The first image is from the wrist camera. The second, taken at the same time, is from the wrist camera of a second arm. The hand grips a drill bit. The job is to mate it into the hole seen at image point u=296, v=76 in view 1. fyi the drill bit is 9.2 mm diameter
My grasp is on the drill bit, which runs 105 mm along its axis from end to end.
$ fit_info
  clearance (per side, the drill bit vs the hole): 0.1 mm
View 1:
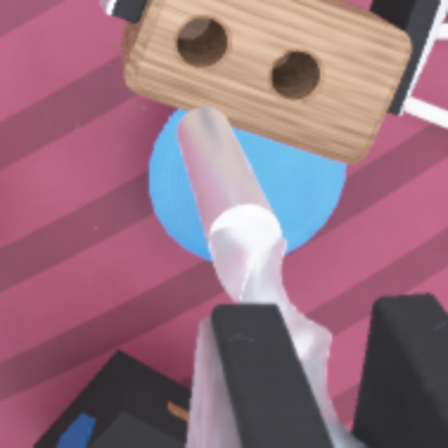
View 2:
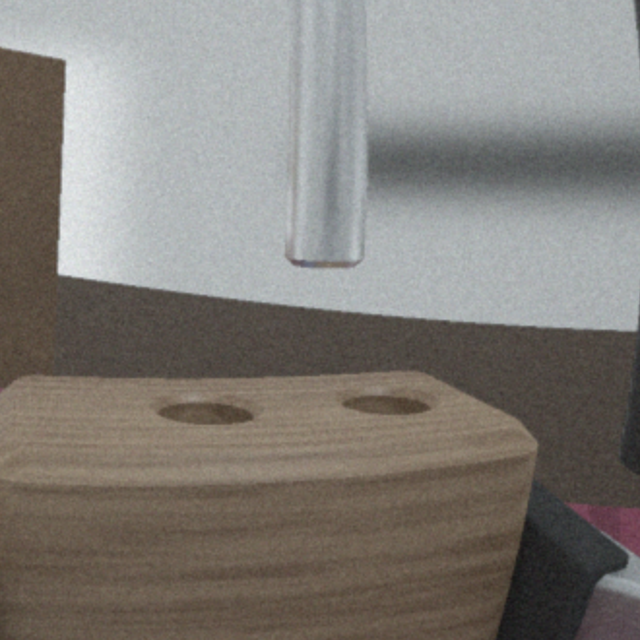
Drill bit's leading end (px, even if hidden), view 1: (203, 131)
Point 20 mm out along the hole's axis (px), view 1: (321, 105)
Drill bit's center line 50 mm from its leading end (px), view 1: (249, 250)
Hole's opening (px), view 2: (206, 407)
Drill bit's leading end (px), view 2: (323, 265)
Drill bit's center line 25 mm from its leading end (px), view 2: (327, 46)
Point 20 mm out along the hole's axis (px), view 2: (218, 201)
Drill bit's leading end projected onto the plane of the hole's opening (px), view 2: (316, 373)
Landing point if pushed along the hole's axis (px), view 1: (195, 110)

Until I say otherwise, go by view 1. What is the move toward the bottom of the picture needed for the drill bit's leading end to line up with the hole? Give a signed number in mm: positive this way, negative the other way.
-6.2

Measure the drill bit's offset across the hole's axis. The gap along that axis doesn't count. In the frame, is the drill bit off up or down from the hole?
down

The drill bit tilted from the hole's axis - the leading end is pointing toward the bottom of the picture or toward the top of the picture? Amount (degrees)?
0°

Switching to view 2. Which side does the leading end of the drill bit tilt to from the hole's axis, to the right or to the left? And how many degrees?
0°

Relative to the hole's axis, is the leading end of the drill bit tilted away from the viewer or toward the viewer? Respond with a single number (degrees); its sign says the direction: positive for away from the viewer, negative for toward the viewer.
0
